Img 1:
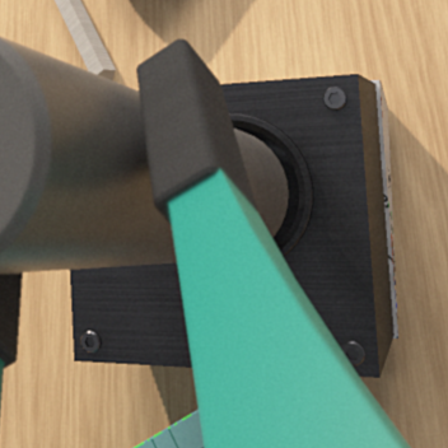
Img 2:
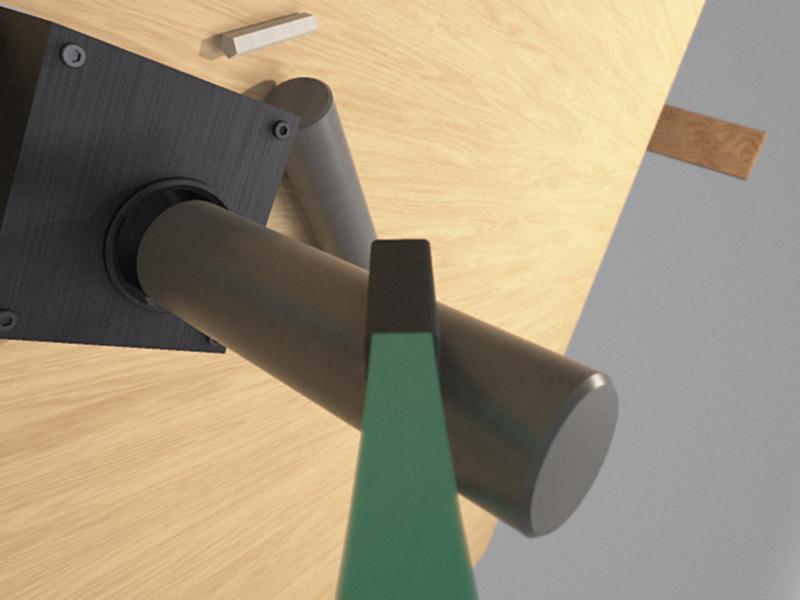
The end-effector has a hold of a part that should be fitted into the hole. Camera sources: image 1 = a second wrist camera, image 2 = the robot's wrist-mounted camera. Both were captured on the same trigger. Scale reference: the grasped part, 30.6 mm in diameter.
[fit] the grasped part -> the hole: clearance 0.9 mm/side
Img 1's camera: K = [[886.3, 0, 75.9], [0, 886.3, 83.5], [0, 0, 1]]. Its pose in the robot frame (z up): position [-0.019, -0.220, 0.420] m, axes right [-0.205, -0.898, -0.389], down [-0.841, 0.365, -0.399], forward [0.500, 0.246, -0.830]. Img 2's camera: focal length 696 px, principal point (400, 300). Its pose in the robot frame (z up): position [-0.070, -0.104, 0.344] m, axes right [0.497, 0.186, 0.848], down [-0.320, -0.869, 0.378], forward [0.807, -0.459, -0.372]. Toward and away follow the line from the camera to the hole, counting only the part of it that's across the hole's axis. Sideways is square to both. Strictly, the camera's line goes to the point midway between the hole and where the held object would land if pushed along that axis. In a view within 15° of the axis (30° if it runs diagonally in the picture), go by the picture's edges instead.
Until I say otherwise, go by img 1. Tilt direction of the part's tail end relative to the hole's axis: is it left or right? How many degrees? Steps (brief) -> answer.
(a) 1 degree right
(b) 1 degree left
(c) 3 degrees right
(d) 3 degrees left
Tip at (225, 194)
50 mm back along its center line: (147, 181)
If it were straight, that would be at (159, 211)
The difference has a component of 12.9 px left
At about 5.08 px/mm, that's 12.9 / 5.08 = 2.5 mm
Its tail end leans asin(2.5 / 50) = 3° that way, so its tip points right
=> d
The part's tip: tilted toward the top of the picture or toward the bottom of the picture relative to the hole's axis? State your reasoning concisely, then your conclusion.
Tip at (225, 194)
50 mm back along its center line: (147, 181)
If it were straight, that would be at (159, 211)
The difference has a component of 29.2 px toward the top of the picture
At about 5.37 px/mm, that's 29.2 / 5.37 = 5.4 mm
Its tail end leans asin(5.4 / 50) = 6° that way, so its tip points toward the bottom of the picture
=> down
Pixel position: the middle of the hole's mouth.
(230, 192)
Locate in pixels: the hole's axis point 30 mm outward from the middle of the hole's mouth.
(197, 201)
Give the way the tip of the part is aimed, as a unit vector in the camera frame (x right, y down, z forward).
[0.44, 0.16, 0.88]
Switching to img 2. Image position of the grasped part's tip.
(187, 254)
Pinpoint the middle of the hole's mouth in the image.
(177, 248)
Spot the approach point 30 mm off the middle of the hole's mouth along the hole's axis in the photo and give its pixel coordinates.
(230, 286)
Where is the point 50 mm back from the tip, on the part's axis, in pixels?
(308, 318)
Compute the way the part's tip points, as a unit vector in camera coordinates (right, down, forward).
[-0.73, -0.33, 0.59]
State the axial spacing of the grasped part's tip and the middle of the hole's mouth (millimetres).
5.7 mm
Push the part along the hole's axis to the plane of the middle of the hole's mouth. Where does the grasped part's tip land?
(178, 248)
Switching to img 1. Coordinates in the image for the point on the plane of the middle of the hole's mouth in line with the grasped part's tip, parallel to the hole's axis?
(230, 192)
